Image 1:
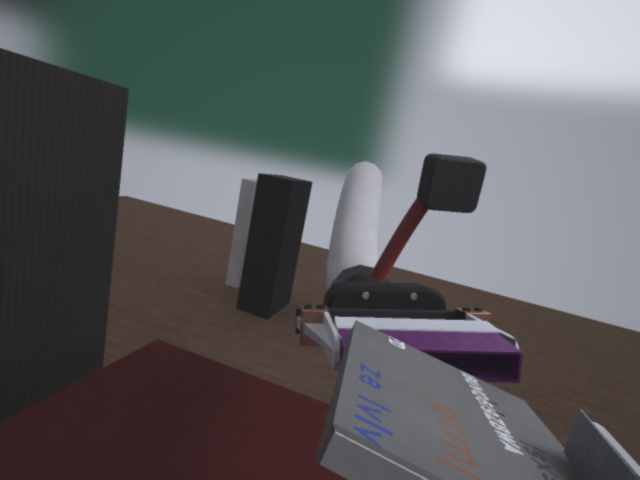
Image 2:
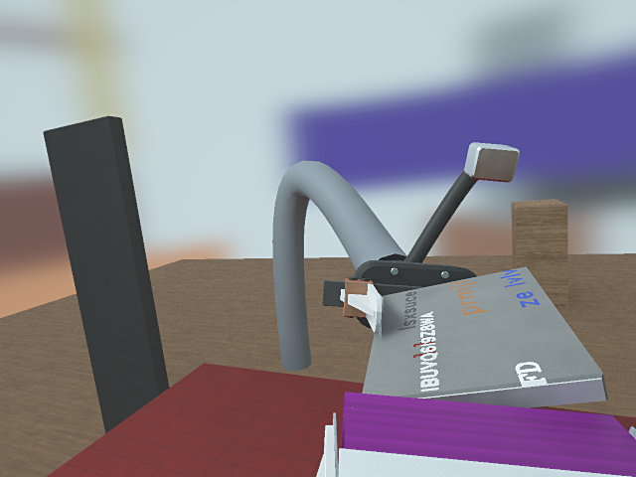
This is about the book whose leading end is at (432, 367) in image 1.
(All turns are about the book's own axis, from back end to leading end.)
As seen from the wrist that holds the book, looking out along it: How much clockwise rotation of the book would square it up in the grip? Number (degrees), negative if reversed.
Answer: -22

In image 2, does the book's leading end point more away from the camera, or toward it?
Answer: toward

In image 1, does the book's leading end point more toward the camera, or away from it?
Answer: away

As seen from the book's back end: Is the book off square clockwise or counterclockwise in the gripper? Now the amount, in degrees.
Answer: clockwise, 22°
